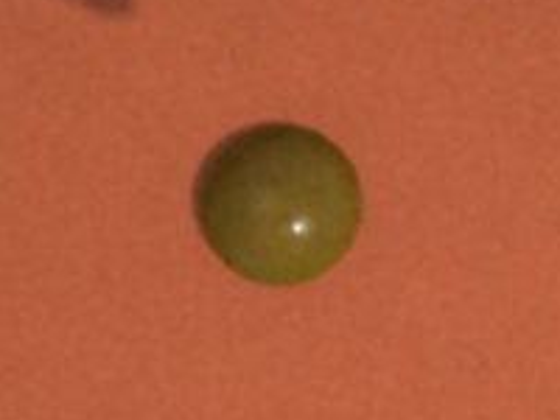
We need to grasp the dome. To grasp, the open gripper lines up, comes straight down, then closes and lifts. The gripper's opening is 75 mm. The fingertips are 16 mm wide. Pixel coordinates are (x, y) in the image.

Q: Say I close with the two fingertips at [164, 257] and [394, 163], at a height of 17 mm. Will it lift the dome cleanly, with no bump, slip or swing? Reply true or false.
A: false
